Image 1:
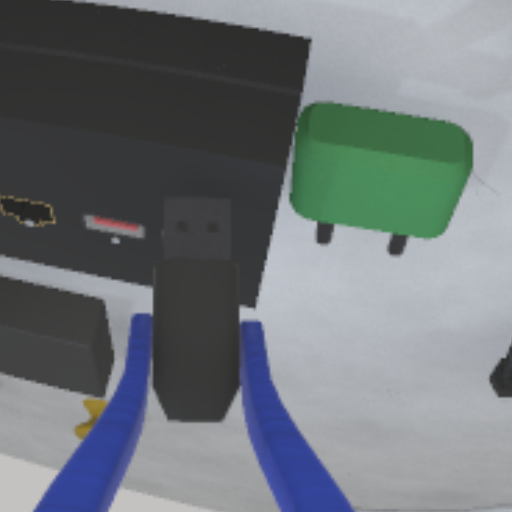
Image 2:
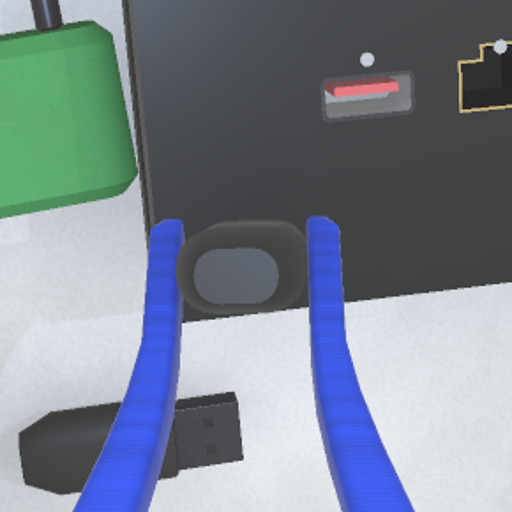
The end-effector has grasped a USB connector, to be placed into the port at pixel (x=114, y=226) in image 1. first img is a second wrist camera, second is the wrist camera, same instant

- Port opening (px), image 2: [368, 96]
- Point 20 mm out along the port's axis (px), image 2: [407, 121]
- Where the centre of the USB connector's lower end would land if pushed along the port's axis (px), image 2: [255, 243]
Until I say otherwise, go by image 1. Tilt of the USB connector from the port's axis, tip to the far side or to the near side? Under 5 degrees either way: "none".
Near side
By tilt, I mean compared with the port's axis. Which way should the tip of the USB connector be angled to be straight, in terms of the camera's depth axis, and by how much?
Away from the camera, 12°
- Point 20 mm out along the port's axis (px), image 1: [87, 311]
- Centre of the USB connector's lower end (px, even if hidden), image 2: [259, 249]
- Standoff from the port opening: 2.9 mm
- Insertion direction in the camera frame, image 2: [-0.15, -0.24, 0.96]
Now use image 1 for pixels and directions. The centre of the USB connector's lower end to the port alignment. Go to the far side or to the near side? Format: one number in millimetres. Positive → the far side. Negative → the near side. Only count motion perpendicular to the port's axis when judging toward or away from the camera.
+23.3
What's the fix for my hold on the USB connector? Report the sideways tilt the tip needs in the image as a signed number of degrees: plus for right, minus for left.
14°
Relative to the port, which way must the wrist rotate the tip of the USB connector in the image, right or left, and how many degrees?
Right, 14 degrees
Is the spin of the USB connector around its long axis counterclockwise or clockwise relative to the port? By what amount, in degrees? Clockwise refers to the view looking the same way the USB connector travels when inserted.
3 degrees clockwise
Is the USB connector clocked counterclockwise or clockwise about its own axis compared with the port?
Clockwise
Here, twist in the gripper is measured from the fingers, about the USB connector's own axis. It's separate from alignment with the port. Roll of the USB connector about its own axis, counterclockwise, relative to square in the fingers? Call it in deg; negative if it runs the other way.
0
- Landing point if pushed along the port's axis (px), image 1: [200, 187]
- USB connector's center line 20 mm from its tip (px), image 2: [248, 261]
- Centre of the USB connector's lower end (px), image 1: [197, 200]
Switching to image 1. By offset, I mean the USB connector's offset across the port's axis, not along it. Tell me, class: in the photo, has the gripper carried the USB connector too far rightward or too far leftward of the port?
It has carried it too far rightward.
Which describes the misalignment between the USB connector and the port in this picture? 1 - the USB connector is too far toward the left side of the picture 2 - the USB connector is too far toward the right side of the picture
2
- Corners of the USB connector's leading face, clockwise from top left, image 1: [164, 195], [231, 197], [229, 205], [164, 203]
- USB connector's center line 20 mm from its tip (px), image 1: [196, 309]
